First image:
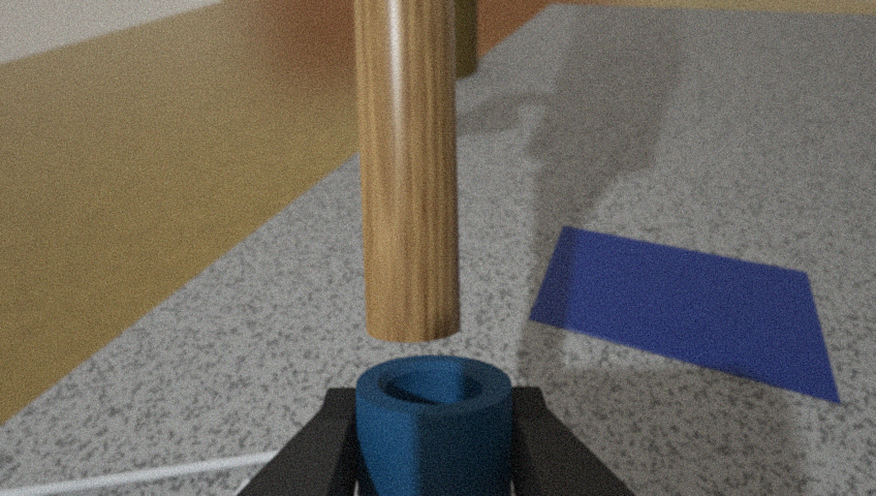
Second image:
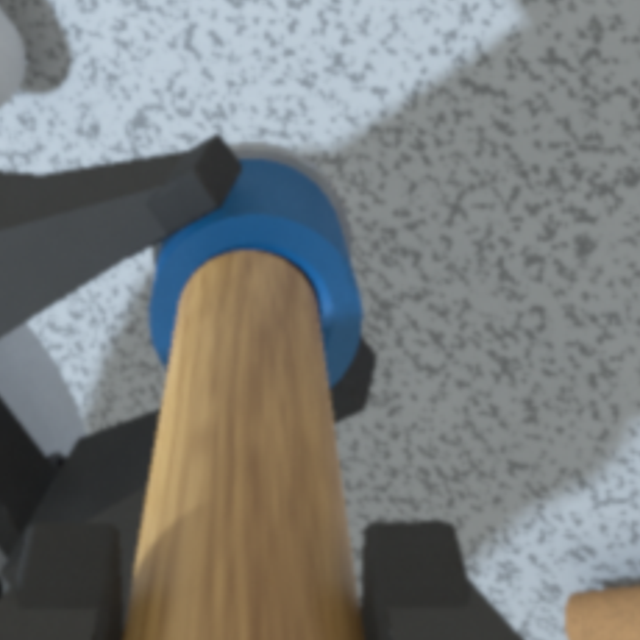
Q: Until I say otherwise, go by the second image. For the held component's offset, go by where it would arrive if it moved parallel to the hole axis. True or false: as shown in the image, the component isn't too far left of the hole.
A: False
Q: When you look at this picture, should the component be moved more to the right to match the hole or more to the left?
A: right
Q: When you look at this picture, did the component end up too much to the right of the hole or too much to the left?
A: left
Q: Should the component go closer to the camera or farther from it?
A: Farther
